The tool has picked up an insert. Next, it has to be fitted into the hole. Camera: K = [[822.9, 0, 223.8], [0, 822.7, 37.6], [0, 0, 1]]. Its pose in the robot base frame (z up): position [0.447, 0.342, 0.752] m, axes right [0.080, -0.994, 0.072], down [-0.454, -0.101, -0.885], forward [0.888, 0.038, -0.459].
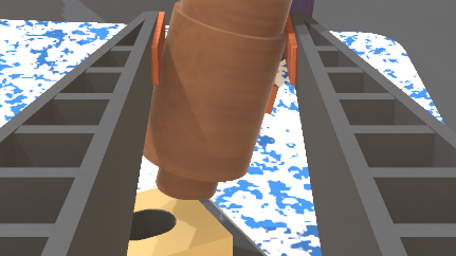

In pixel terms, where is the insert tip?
[185, 188]
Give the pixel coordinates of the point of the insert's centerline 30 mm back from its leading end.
[228, 32]
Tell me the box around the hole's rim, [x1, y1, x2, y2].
[110, 209, 175, 240]
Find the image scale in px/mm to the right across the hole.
5.7
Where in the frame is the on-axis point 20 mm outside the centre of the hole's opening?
[139, 121]
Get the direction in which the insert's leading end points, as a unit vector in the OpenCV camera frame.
[-0.26, 0.93, 0.27]
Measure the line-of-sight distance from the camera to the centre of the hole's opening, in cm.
15.0 cm
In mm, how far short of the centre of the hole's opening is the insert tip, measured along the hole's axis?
4.8 mm
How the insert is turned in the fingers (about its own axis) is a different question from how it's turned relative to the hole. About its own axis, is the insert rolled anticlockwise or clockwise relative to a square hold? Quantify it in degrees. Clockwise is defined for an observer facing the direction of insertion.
anticlockwise, 26.4 degrees
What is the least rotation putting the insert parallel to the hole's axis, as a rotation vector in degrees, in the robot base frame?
[-14, -4, 2]
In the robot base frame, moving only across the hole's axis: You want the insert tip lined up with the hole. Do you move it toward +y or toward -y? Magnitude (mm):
+y, 7.0 mm
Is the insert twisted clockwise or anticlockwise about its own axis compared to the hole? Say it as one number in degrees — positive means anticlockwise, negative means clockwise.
-2.0
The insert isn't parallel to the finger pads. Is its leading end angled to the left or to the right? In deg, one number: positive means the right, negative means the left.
-14.8
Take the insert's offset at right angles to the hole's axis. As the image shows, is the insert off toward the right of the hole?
Yes
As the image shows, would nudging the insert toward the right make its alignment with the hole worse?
Yes
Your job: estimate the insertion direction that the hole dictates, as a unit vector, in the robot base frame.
[-0.13, -0.08, -0.99]
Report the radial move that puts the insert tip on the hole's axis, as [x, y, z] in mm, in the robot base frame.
[-4.6, 7.0, 0.0]
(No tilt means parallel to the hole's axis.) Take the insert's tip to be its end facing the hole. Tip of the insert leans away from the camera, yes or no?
No
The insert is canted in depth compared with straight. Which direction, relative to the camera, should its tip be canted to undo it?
Away from the camera
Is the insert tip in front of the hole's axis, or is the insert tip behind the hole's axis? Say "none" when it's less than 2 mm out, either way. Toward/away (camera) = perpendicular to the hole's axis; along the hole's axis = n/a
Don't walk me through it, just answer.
behind
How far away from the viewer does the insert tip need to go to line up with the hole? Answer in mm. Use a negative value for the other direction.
-3.5
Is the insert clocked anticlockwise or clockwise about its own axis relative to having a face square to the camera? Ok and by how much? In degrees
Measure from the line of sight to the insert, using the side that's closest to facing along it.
anticlockwise, 30.8 degrees
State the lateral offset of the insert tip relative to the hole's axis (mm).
8.3 mm
